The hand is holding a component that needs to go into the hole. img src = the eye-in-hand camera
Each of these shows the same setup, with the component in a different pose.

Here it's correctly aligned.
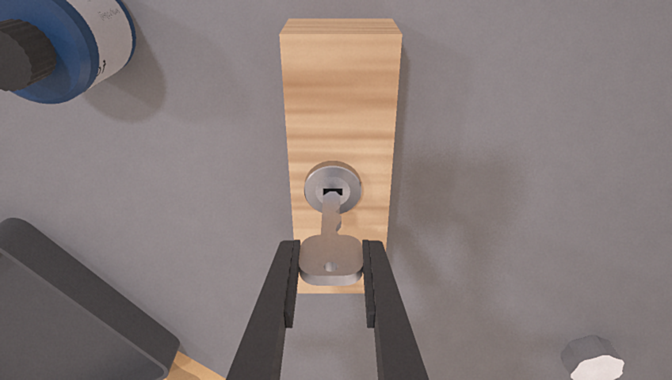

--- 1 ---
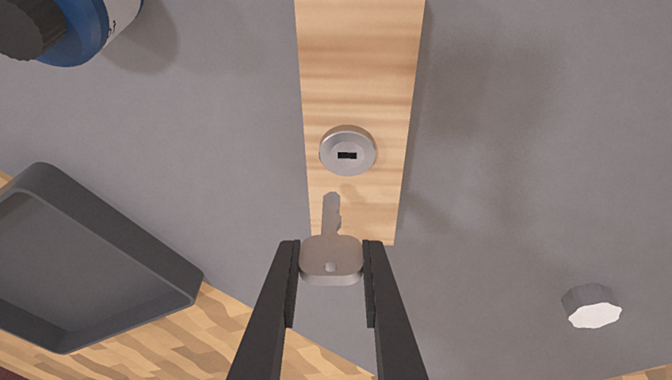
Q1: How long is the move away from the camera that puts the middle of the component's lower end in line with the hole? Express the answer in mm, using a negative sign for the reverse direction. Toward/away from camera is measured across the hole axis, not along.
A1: -9.4
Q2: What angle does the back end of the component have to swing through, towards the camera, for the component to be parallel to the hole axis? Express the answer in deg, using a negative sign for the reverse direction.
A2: -12
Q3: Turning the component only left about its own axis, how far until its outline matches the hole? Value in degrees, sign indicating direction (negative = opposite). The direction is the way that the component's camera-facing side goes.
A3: 0
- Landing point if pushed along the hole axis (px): x=334, y=173
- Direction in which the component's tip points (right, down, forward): [0.00, -0.52, 0.85]

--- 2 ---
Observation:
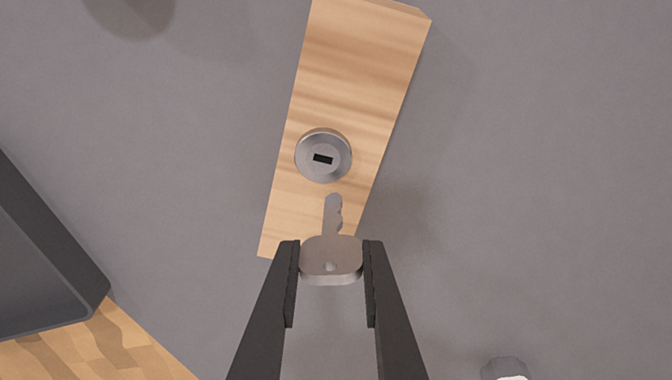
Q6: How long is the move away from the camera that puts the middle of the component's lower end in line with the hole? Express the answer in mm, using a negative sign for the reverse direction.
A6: -10.9
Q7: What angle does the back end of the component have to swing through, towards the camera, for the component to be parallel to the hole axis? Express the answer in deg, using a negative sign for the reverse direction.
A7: 0
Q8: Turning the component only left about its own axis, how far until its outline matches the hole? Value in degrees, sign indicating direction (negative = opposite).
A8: -18
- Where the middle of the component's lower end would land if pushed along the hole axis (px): x=335, y=184
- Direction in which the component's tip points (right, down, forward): [0.02, -0.51, 0.86]

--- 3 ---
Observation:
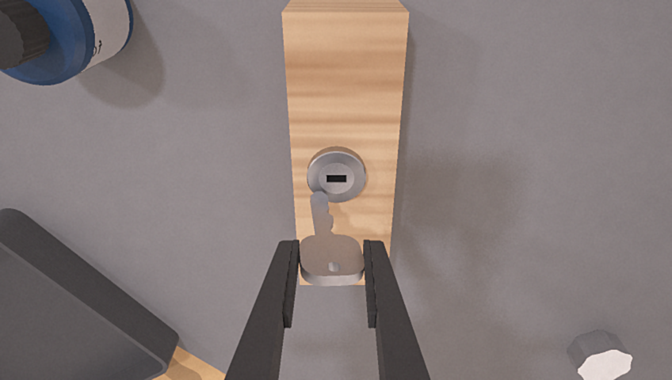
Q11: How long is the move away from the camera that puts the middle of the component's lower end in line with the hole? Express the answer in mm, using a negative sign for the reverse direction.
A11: -6.6
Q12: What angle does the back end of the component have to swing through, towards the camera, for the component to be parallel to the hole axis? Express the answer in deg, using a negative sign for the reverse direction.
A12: 0
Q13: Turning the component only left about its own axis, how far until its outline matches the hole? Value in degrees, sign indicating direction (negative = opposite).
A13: 5
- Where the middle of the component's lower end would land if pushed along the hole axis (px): x=318, y=193
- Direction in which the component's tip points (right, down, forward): [-0.14, -0.52, 0.84]

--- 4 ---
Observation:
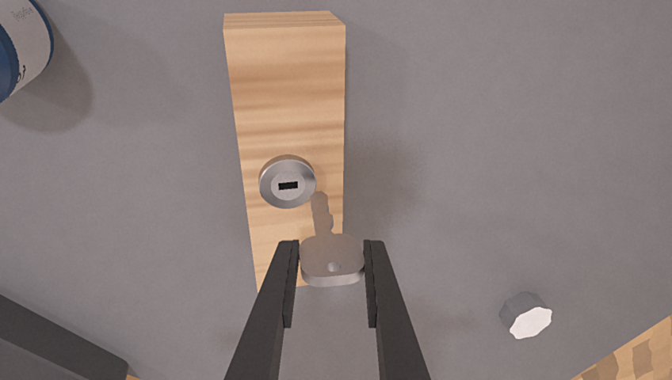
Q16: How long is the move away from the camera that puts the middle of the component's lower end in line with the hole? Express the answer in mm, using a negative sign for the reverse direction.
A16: -3.2
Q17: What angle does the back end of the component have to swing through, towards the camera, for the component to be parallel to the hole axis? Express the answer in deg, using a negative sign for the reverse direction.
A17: -1
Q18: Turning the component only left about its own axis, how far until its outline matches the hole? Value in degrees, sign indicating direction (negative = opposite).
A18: 0
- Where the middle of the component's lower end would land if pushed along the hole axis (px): x=316, y=185
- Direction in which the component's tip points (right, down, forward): [-0.14, -0.53, 0.84]

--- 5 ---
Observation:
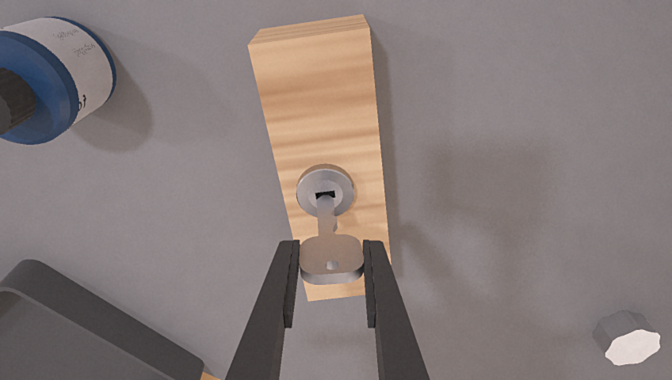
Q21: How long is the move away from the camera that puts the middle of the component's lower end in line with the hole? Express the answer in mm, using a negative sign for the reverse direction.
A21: -1.2
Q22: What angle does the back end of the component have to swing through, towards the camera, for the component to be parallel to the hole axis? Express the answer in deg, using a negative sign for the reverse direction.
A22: -2
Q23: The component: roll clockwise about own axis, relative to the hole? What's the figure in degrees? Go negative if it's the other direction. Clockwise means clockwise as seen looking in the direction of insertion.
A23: 6
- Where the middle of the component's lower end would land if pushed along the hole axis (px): x=325, y=197
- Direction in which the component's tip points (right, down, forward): [-0.07, -0.48, 0.88]

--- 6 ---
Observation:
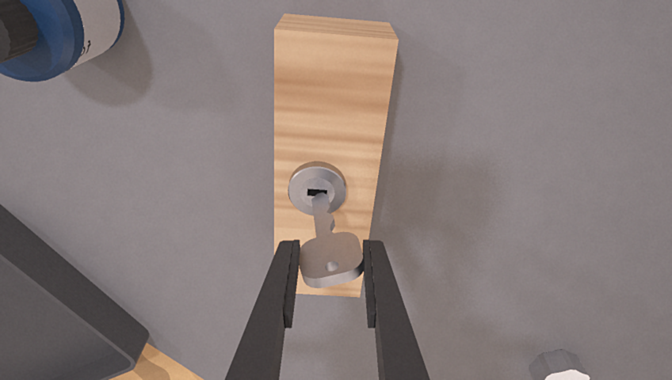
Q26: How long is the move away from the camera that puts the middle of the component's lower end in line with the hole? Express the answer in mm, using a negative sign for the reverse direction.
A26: -1.2
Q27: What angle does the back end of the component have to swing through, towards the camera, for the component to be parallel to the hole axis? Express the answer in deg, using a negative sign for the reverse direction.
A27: -2
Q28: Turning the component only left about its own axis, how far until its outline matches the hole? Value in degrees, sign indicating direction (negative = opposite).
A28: -15
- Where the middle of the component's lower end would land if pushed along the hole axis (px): x=320, y=195
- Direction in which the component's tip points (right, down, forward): [-0.12, -0.50, 0.86]

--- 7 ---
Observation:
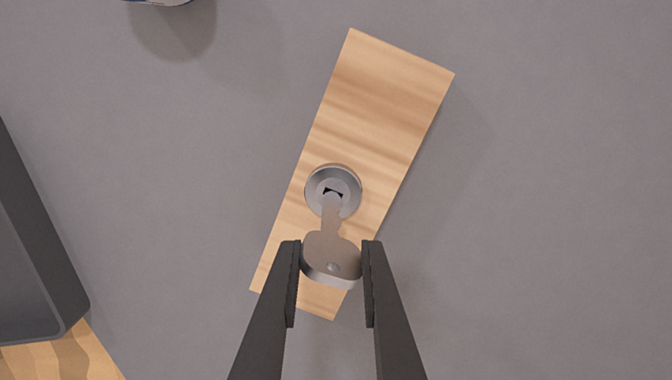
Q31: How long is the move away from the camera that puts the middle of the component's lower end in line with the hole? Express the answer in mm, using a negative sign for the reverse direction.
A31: -0.1
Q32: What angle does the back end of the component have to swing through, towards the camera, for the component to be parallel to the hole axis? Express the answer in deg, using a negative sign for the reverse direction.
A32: 9
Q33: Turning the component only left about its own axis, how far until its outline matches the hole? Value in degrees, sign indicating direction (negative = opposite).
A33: 0
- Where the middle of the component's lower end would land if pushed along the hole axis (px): x=332, y=194
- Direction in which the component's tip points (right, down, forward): [0.00, -0.52, 0.85]
